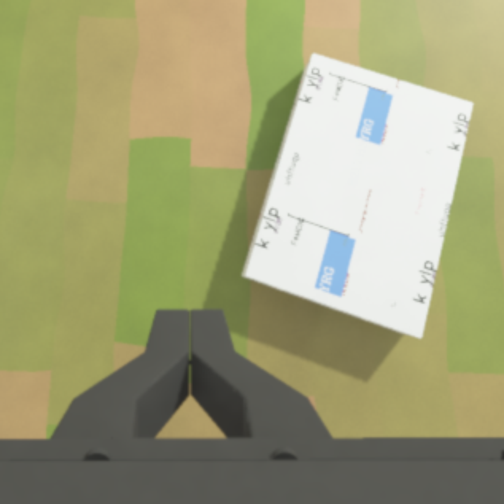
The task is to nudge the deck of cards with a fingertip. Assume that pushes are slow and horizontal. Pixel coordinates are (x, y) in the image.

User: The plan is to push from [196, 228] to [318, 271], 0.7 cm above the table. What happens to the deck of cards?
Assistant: It slides, and turns counterclockwise by about 35° (seen from above).
